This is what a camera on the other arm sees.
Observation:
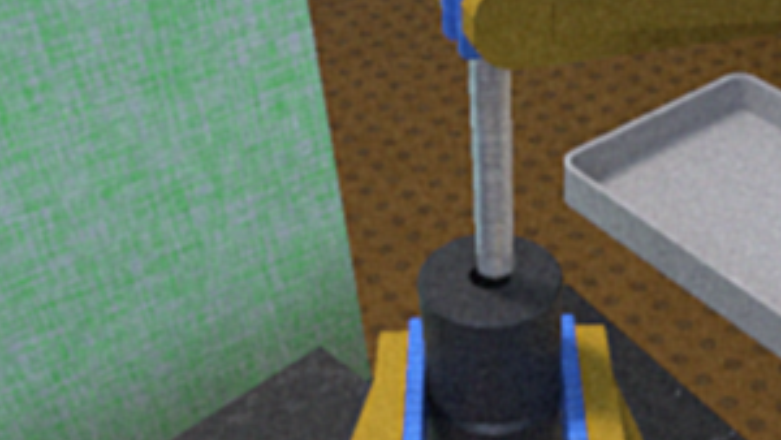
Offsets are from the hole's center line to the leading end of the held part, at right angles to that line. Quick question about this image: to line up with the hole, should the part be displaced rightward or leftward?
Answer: It should be displaced leftward.
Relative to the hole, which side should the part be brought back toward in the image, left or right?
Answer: Left
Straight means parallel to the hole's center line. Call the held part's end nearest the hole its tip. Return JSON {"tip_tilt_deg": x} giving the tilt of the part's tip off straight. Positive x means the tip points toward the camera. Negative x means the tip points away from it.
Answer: {"tip_tilt_deg": 6}
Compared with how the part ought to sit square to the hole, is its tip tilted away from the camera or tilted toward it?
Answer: Toward it
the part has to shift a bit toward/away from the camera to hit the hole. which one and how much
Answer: away, 1 mm
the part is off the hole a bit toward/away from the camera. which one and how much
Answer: toward, 1 mm
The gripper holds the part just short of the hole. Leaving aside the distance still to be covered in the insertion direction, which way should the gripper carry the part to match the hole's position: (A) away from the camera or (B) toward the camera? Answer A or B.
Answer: A
